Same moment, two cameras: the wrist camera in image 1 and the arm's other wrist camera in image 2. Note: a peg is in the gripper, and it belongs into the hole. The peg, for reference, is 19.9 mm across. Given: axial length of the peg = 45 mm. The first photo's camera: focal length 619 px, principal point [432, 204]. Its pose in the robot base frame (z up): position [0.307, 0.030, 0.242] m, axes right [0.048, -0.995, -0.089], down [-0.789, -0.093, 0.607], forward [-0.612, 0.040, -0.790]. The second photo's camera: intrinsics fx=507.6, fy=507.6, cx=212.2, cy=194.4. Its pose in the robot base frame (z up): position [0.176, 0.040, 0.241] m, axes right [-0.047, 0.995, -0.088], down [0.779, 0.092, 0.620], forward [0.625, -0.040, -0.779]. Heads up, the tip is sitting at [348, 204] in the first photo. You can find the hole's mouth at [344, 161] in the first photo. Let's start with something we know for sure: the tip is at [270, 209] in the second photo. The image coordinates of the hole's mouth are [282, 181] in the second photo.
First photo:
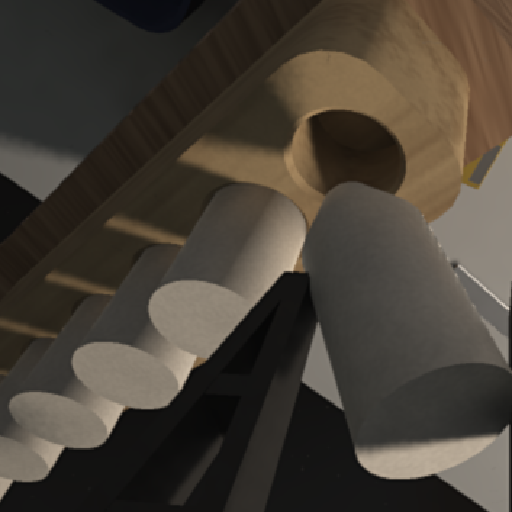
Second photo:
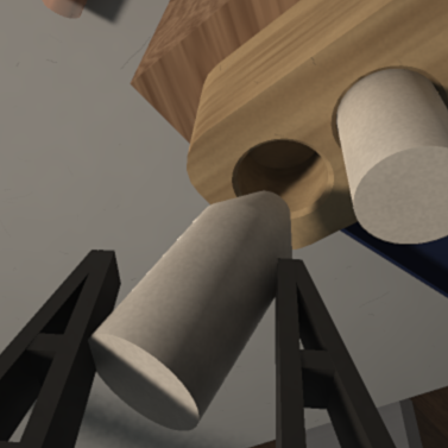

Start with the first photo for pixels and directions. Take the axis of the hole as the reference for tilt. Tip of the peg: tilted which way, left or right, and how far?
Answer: 23° to the left

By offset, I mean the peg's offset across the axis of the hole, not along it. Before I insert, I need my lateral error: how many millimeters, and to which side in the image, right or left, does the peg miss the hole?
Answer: 3 mm, right

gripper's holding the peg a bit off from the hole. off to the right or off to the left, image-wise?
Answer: to the right

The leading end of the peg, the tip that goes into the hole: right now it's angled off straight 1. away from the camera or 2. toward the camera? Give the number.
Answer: 1

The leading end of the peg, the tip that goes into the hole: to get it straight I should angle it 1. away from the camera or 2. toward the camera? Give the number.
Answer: 2
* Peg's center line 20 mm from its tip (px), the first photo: [381, 282]
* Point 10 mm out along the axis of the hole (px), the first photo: [333, 194]
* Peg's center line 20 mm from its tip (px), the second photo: [222, 273]
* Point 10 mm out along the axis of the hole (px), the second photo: [283, 210]
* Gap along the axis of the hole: 0.011 m
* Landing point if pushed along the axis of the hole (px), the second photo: [270, 177]
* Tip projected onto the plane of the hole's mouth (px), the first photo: [360, 167]
